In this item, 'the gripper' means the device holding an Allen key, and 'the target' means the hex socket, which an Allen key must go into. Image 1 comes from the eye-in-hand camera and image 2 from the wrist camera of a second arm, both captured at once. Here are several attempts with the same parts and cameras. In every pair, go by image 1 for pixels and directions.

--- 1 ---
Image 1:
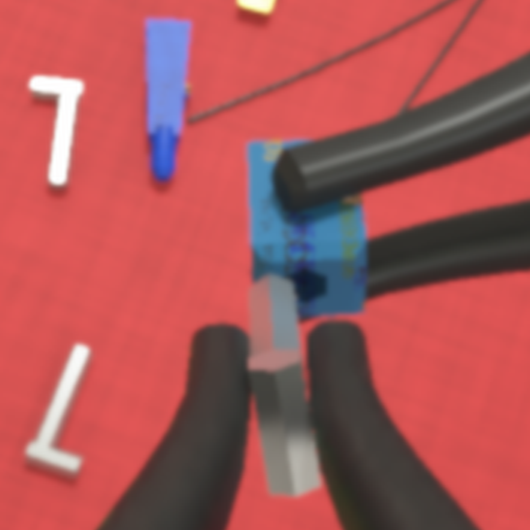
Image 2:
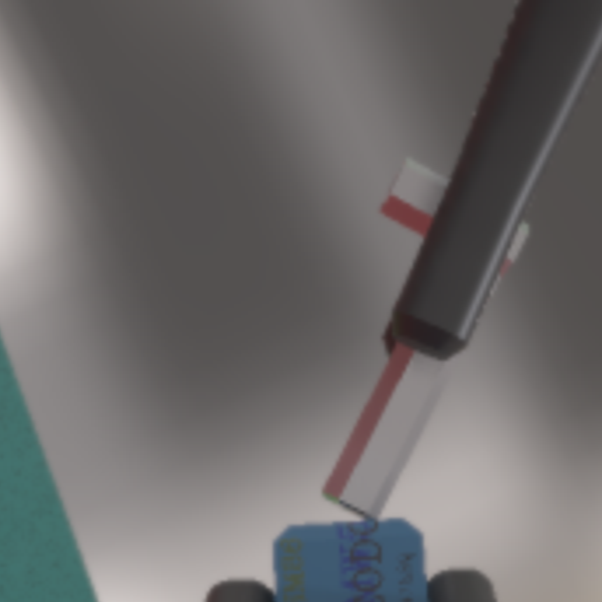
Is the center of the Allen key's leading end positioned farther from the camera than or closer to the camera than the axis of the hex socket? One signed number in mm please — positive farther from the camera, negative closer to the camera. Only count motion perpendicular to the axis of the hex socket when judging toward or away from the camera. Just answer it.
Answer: 0
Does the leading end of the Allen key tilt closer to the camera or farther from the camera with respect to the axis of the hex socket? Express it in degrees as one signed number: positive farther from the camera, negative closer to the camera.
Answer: 31

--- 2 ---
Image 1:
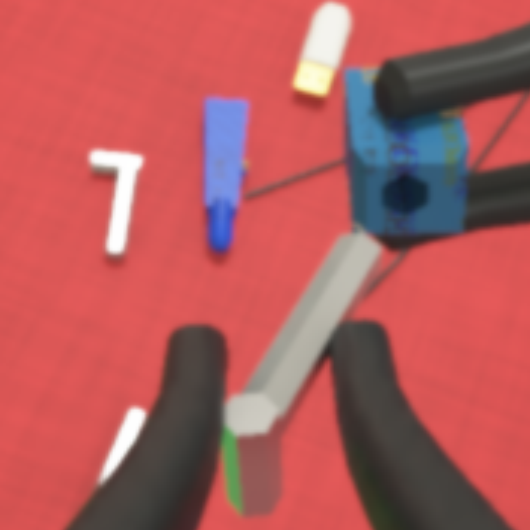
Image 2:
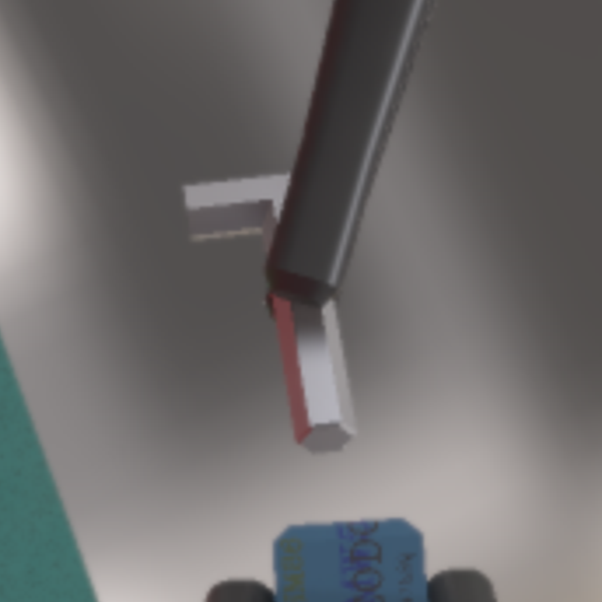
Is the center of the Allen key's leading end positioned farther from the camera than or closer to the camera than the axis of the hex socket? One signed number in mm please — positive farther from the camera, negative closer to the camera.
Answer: 1
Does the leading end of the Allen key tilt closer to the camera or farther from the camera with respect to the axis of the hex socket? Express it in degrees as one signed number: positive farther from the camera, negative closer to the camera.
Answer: -1

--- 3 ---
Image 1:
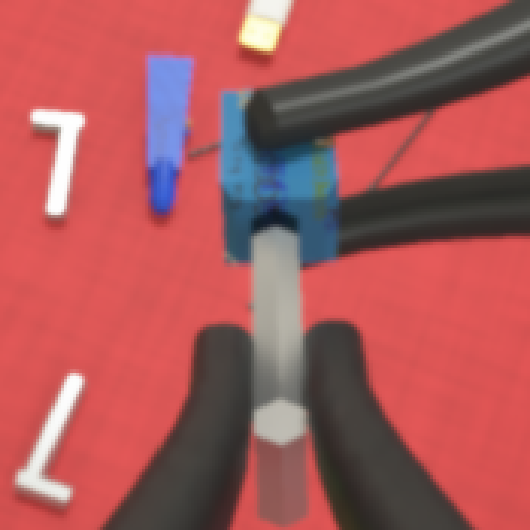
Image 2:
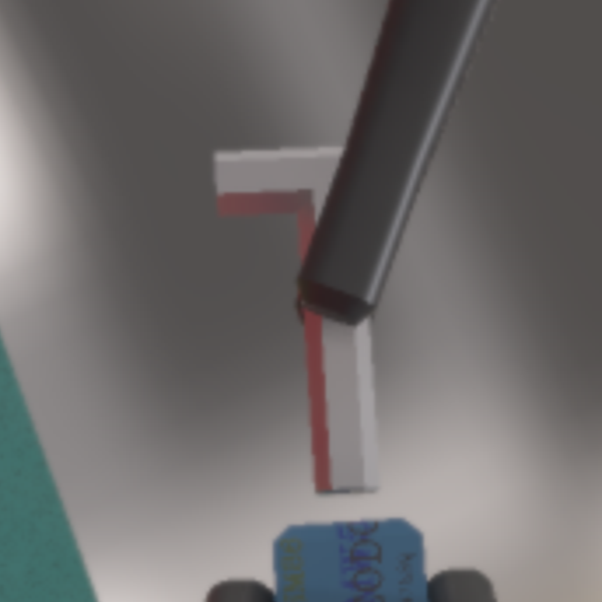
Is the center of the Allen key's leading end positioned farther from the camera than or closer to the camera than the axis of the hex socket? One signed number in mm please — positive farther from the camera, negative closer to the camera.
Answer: 0
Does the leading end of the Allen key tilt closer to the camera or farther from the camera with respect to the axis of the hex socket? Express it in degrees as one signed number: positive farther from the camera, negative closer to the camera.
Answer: 0

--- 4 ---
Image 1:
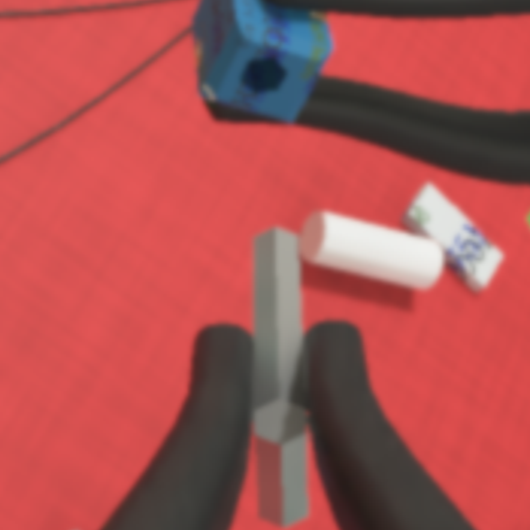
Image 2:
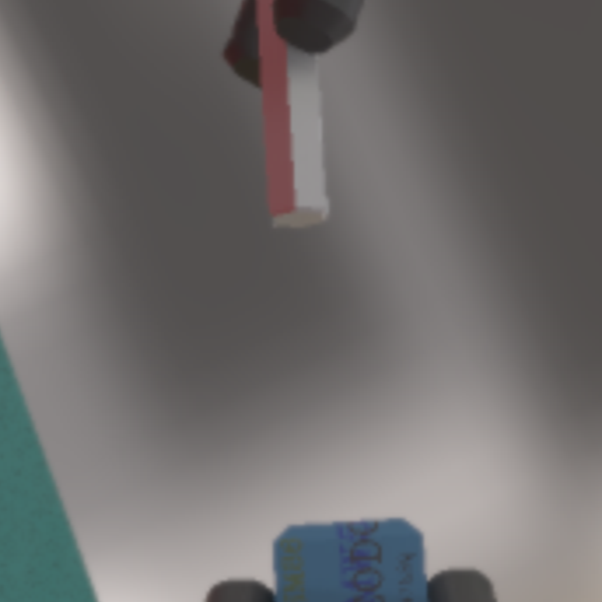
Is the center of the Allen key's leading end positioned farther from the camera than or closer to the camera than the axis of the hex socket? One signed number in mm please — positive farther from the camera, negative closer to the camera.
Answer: 3
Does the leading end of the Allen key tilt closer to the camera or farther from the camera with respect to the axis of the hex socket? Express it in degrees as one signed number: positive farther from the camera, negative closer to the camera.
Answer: 2

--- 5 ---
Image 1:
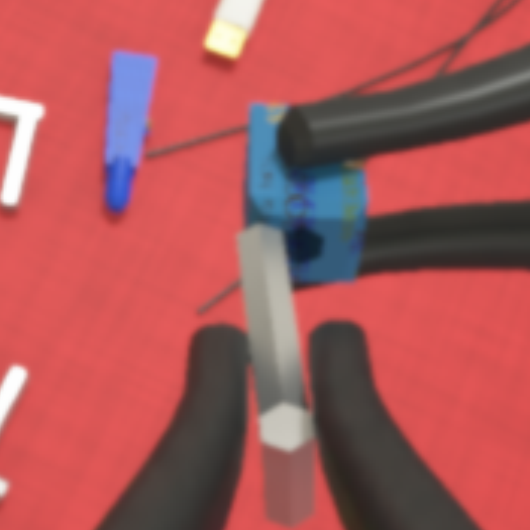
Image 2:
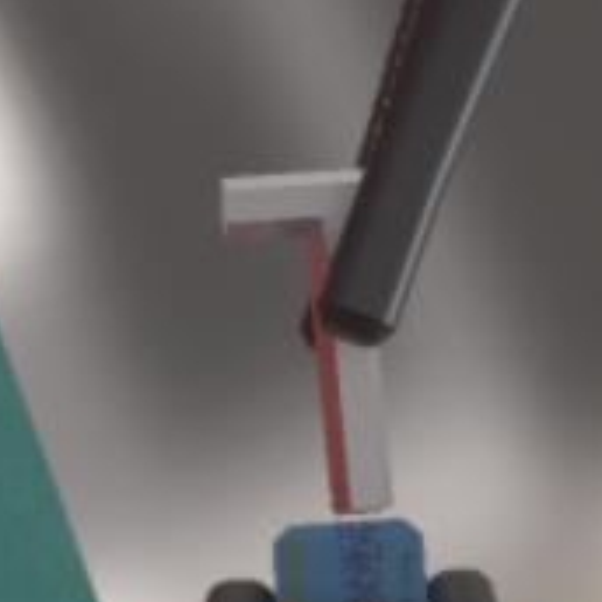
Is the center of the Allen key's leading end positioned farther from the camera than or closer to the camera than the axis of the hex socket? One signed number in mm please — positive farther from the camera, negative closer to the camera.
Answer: -3
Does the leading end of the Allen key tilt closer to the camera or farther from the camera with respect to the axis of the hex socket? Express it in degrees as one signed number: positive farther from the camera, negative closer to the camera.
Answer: -3

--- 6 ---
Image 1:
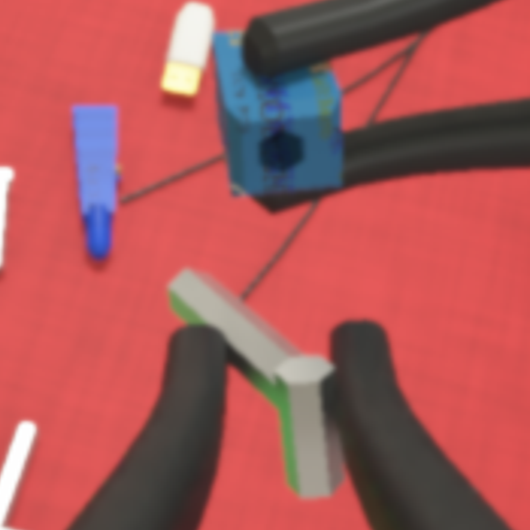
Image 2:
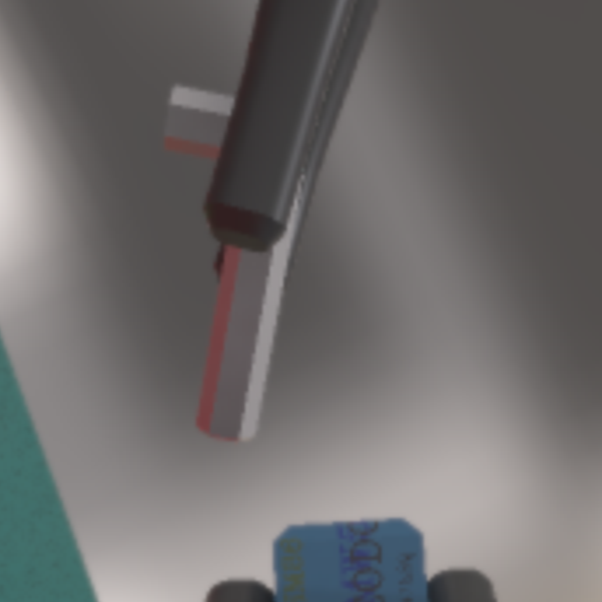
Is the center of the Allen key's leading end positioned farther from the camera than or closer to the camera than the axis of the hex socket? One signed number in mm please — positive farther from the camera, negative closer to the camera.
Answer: 12
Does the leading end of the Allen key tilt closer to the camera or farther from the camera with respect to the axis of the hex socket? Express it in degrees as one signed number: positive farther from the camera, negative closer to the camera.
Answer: 12
